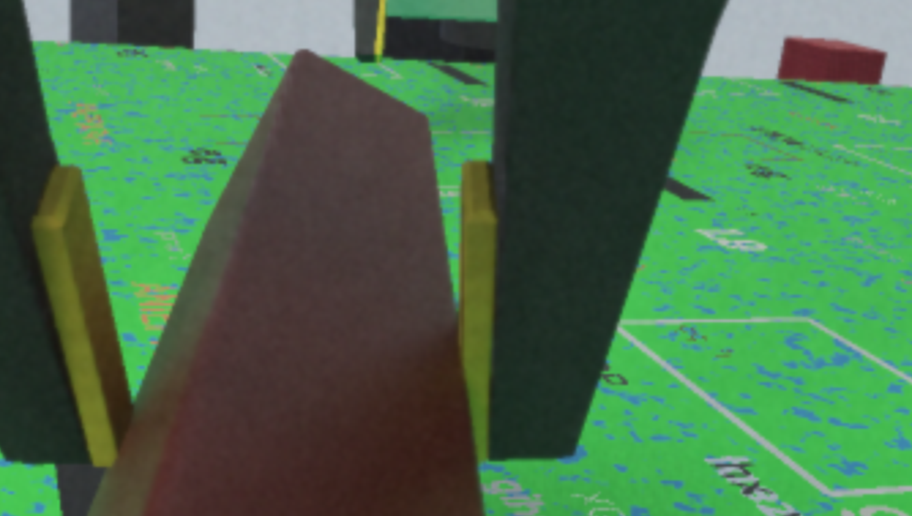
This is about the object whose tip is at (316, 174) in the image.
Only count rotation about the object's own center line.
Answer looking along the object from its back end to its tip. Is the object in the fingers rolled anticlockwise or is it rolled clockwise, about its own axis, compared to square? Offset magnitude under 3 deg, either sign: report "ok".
Clockwise
